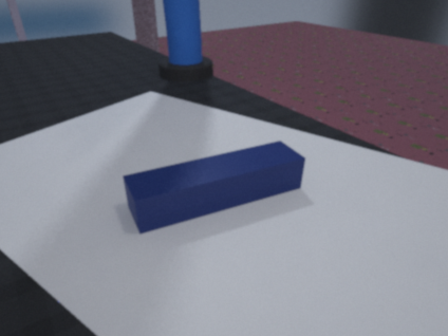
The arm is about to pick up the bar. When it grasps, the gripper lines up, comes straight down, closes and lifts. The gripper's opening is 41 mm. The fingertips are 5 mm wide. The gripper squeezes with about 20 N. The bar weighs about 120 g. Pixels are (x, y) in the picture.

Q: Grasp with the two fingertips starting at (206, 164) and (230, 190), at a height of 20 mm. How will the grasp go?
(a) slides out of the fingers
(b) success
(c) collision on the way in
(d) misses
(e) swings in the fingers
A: b
